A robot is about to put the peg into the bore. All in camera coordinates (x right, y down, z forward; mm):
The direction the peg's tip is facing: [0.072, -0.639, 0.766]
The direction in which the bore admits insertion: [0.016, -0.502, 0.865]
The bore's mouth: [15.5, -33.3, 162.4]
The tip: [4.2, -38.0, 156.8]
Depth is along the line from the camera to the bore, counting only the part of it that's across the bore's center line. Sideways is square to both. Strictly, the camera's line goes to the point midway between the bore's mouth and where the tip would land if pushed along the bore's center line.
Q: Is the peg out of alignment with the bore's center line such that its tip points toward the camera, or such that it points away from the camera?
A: Toward
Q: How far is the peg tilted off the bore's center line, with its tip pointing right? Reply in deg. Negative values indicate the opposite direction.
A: 5
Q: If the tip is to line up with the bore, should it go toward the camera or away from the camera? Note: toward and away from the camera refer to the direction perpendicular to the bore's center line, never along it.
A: Away
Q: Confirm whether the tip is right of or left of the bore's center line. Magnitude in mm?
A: Left, 10.1 mm
